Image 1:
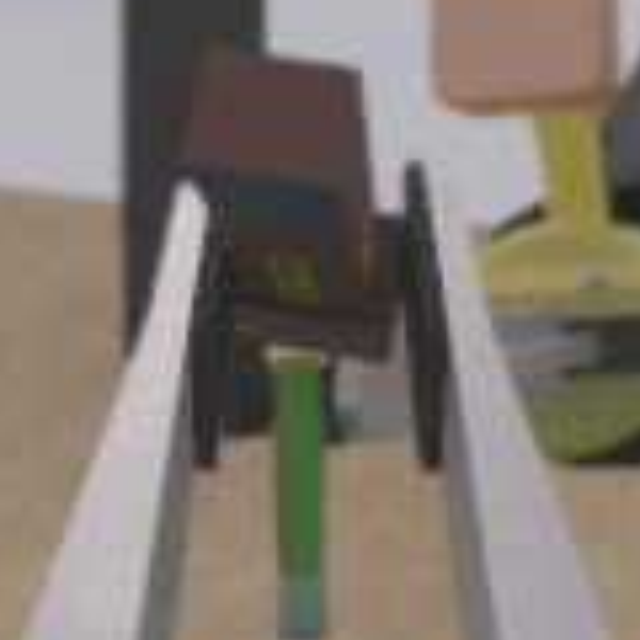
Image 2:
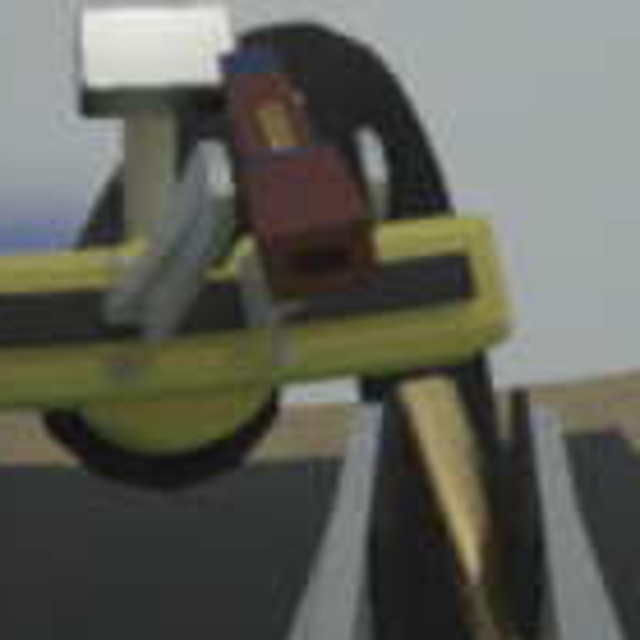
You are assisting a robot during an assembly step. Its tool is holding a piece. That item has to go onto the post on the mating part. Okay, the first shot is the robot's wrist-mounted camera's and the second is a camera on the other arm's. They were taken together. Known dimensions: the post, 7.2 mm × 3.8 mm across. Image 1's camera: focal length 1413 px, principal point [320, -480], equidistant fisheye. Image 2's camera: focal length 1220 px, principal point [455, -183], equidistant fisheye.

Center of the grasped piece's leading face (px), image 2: [321, 261]
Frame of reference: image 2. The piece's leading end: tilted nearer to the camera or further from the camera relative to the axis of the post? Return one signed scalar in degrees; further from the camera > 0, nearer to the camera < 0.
-22
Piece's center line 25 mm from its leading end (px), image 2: [284, 167]
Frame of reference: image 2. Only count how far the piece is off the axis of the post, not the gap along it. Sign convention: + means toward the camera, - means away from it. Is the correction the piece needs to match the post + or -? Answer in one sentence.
The correction is +.
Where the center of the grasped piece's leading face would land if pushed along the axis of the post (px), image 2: [373, 426]
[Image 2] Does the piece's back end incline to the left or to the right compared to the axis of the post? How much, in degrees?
3° left
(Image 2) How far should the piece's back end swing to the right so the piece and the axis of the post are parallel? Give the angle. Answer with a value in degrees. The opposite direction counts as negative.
3
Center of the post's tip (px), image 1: [297, 351]
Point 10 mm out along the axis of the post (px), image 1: [296, 306]
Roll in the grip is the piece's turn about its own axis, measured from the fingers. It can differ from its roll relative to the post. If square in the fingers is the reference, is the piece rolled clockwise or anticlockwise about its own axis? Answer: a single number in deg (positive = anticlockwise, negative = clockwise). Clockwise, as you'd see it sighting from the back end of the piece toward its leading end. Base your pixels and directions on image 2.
-11
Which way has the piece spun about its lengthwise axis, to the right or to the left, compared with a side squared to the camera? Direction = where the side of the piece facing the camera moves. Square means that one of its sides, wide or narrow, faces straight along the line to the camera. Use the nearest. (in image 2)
Right
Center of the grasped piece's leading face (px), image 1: [329, 305]
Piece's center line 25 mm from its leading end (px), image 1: [311, 247]
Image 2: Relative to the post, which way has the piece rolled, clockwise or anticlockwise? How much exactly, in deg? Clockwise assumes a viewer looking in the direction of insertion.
11° clockwise
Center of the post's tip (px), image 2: [417, 383]
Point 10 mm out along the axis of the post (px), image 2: [391, 309]
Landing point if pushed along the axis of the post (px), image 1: [327, 415]
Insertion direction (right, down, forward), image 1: [0.00, 0.91, 0.42]
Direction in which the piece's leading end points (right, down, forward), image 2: [0.30, 0.21, -0.93]
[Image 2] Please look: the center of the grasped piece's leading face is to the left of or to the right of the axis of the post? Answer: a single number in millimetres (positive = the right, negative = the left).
-6
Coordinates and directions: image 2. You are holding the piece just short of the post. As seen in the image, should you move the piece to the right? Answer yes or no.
Yes
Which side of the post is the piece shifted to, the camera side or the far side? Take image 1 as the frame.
The camera side, 9 mm.
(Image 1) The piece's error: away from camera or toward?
Toward the camera.
